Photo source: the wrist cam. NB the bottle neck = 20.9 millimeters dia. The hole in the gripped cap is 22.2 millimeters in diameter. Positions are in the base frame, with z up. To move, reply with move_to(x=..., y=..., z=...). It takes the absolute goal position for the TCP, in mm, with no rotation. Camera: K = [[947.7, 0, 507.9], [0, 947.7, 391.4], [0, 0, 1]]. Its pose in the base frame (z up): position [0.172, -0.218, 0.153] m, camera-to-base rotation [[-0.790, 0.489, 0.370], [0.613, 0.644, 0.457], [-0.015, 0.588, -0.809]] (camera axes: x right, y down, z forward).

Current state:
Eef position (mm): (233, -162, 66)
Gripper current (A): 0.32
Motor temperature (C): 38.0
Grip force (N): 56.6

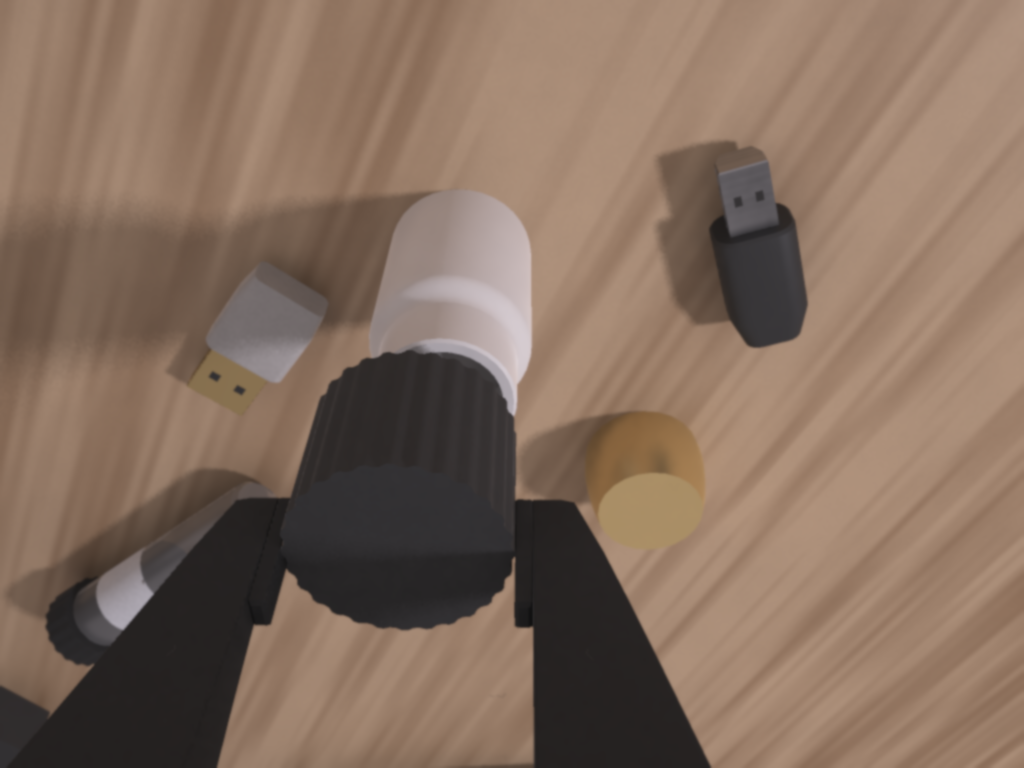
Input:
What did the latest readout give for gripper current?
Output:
0.32 A
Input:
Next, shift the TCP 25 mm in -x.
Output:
move_to(x=208, y=-162, z=66)
